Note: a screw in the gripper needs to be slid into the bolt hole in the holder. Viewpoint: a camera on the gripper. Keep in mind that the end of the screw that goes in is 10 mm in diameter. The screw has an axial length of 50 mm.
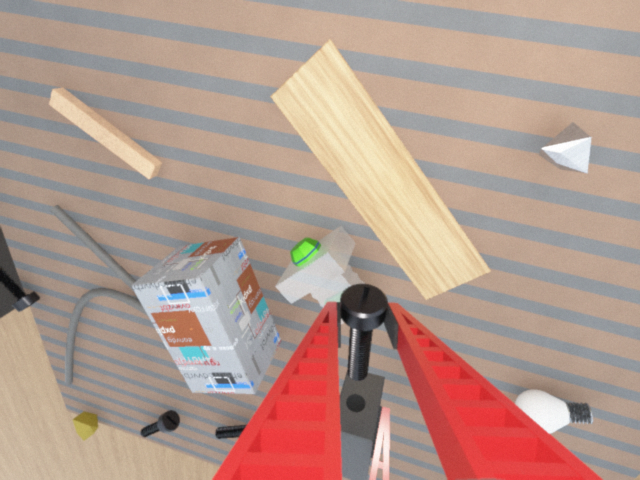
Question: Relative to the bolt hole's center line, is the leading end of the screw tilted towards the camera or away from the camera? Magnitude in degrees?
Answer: 0 deg
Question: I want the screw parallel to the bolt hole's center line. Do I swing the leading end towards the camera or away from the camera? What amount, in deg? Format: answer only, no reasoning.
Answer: 0 deg
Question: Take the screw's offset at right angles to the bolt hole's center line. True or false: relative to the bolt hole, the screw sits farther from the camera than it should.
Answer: False
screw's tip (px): (357, 372)
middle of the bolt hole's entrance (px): (355, 403)
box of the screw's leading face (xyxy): [347, 364, 367, 381]
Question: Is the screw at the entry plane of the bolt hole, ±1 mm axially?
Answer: no
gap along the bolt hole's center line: 29.9 mm
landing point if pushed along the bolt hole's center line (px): (354, 406)
